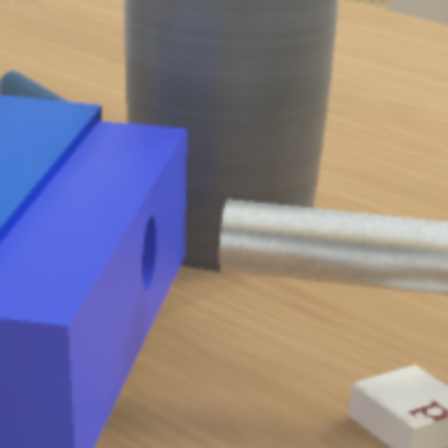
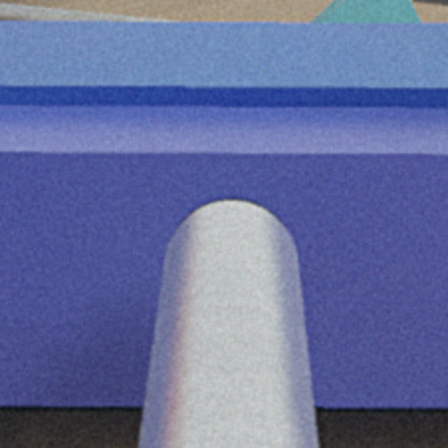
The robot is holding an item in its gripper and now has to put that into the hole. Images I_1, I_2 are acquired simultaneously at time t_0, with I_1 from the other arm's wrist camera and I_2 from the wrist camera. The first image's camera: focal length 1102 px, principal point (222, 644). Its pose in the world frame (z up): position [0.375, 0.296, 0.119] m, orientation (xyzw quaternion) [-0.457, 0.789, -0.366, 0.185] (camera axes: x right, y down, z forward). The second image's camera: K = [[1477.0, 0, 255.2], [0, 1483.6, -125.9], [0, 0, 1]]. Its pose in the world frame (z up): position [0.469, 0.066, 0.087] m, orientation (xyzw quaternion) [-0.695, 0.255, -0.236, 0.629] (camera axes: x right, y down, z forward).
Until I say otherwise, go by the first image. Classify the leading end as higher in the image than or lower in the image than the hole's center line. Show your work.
Leading end at (225, 236), hole at (149, 253)
Gap along the axis ≈ 15.6 mm
Pushed straight in, it lands at (149, 227)
Its miss has a component of 25.6 px up in the image
Scale that way ≈ 5.2 px/mm
Offset = 25.6 / 5.2 = 4.9 mm
Answer: Higher

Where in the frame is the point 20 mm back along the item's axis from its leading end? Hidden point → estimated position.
(323, 246)

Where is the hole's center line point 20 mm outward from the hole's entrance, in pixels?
(244, 264)

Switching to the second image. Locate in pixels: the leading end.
(231, 266)

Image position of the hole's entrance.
(231, 261)

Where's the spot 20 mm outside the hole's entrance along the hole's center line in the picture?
(229, 333)

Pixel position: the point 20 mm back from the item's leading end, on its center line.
(230, 347)

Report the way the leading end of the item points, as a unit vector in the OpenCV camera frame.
[-0.01, -0.10, 1.00]

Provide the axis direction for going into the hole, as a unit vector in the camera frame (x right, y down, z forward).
[-0.01, -0.10, 1.00]

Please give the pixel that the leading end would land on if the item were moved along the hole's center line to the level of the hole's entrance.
(232, 216)

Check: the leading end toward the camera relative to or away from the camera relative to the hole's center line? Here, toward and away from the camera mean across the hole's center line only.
Toward

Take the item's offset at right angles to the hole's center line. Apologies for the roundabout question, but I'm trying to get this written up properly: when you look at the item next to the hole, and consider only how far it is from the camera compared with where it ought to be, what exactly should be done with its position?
Move it farther from the camera
